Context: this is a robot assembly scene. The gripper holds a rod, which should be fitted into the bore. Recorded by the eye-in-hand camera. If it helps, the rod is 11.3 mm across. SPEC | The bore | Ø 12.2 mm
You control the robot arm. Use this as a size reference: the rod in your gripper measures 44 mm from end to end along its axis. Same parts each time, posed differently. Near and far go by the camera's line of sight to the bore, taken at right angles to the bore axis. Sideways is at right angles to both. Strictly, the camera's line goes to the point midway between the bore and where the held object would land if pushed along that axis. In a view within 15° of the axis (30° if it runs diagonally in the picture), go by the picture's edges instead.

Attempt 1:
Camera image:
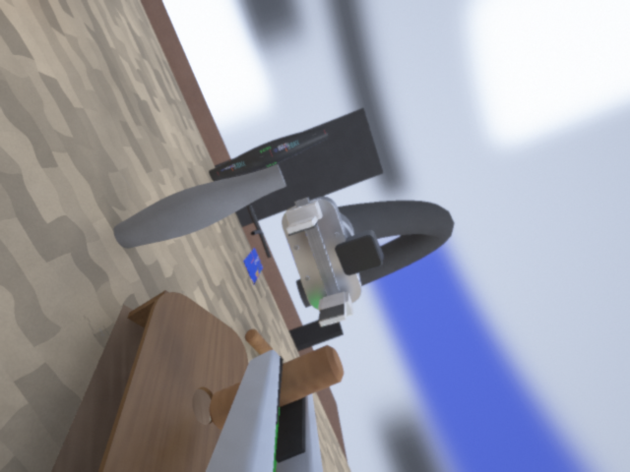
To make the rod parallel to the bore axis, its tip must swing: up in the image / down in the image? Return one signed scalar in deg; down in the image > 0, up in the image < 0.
+4
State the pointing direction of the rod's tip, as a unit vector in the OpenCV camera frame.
[-0.89, 0.43, 0.12]

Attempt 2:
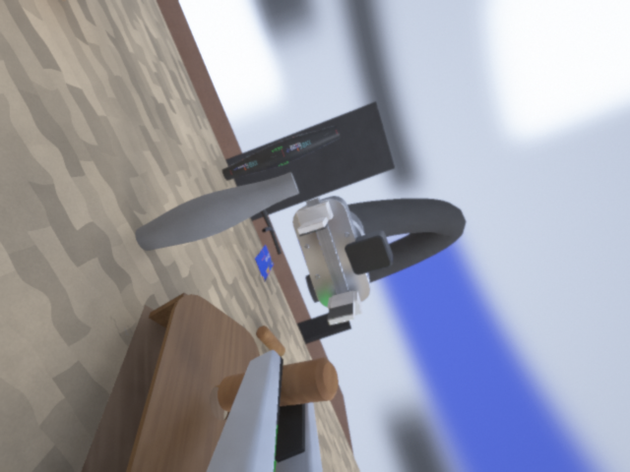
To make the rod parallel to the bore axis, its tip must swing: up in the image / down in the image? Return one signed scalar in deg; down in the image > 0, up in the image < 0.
+11
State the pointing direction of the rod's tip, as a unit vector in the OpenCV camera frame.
[-0.81, 0.36, 0.46]

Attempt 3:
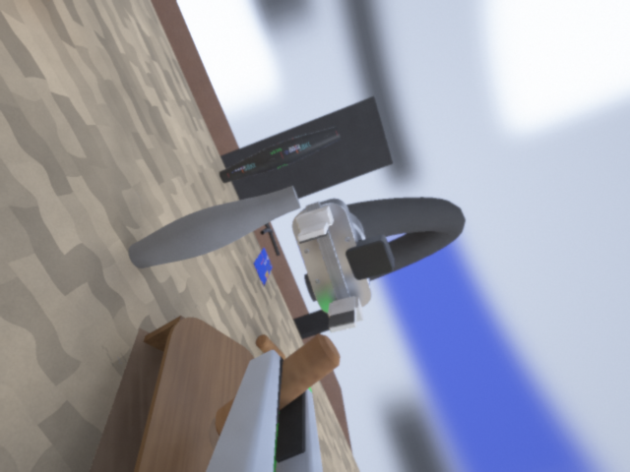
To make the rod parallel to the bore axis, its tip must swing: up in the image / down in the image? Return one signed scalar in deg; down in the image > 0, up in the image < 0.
-11
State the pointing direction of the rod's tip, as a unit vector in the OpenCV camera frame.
[-0.79, 0.61, 0.04]

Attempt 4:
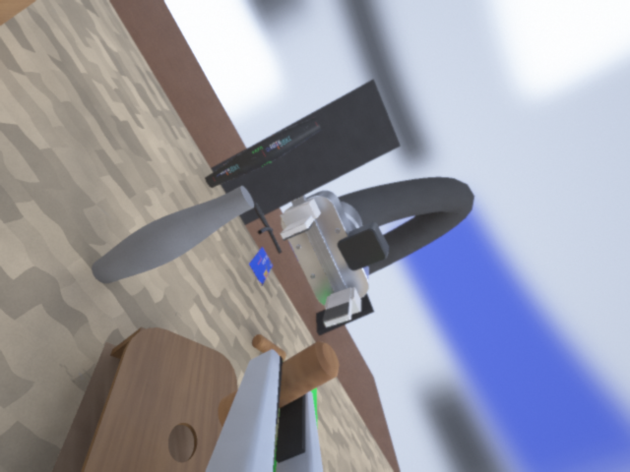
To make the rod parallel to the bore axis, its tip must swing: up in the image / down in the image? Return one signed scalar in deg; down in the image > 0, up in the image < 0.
0
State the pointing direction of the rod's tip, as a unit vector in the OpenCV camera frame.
[-0.78, 0.57, 0.26]

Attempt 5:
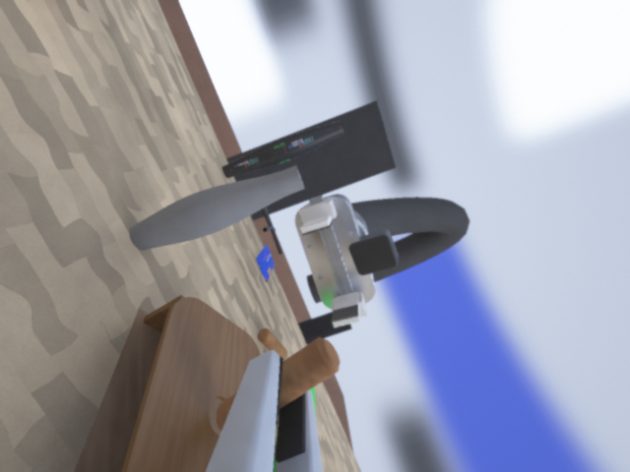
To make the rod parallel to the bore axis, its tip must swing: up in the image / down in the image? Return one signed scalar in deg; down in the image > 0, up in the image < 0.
-7
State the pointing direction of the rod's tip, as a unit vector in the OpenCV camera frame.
[-0.79, 0.59, 0.16]

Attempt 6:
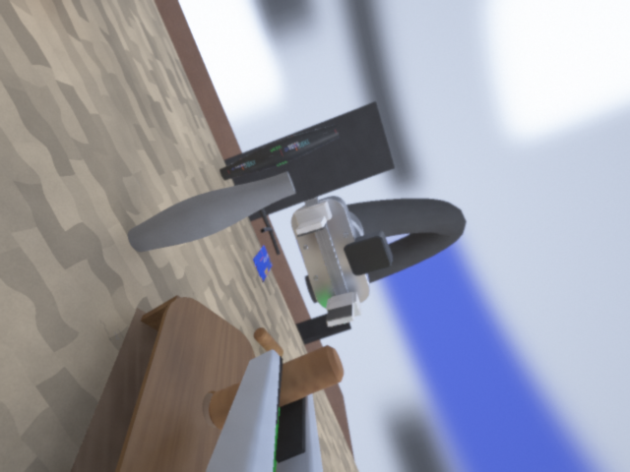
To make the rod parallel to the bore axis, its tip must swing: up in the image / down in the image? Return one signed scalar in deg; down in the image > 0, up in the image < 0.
+2
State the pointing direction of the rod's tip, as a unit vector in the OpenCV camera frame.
[-0.90, 0.43, 0.11]

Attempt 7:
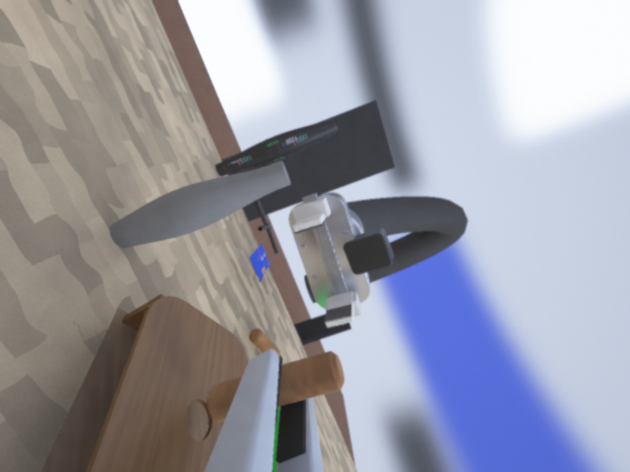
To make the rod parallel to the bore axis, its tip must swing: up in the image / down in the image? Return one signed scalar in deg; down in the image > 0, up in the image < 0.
+9
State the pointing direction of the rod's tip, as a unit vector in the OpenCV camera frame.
[-0.93, 0.33, 0.14]

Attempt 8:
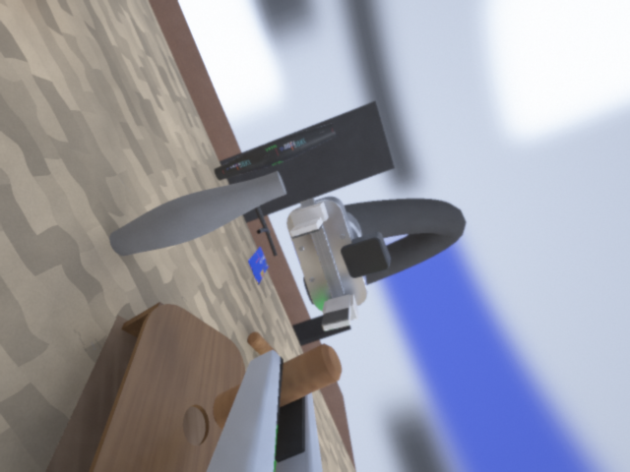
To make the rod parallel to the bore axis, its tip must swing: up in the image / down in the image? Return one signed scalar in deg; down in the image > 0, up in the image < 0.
0
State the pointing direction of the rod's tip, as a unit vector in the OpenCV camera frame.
[-0.85, 0.49, 0.19]
